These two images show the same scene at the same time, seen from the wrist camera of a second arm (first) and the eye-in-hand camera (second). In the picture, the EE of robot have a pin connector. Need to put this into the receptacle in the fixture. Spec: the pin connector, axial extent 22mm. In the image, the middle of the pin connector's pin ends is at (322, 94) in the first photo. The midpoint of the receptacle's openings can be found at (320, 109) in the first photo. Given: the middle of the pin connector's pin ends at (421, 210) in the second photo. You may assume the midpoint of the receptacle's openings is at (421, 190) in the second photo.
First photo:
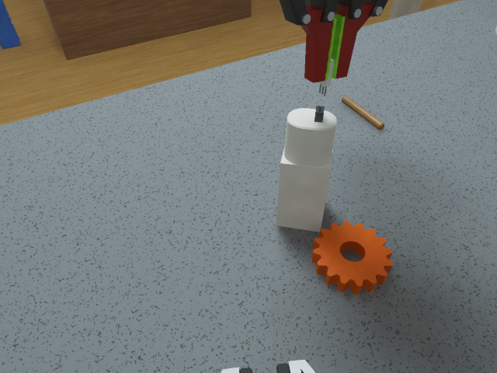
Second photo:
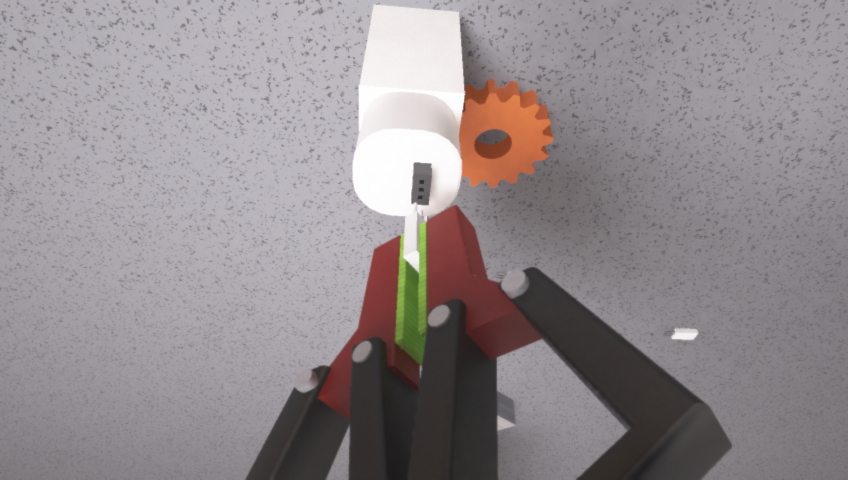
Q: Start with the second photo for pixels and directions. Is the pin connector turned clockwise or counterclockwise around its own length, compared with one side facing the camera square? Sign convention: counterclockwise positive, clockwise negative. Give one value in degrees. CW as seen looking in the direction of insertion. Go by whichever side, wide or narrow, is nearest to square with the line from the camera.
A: 35
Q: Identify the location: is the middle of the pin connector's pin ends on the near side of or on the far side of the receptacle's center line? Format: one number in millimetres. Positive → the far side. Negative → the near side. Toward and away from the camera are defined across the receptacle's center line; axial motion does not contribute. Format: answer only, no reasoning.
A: 0
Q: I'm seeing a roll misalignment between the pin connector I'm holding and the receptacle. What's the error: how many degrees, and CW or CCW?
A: 39° CCW
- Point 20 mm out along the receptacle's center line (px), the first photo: (324, 77)
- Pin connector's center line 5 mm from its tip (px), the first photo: (323, 86)
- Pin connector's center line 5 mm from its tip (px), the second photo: (420, 221)
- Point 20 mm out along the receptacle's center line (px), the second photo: (420, 234)
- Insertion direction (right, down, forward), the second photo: [0.00, -0.62, 0.78]
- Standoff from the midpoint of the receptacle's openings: 10 mm
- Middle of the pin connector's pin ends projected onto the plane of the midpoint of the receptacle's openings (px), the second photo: (421, 190)
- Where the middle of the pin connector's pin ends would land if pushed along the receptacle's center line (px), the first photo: (320, 109)
